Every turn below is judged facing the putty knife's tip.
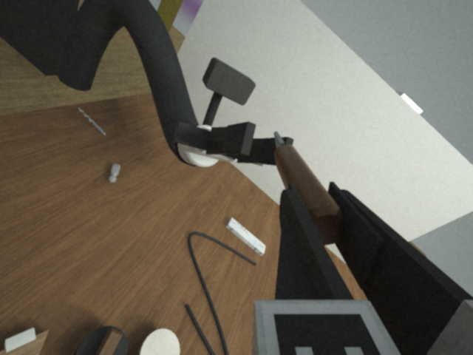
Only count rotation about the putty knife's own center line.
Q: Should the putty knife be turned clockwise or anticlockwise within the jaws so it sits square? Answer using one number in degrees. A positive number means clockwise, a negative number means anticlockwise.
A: -14.5
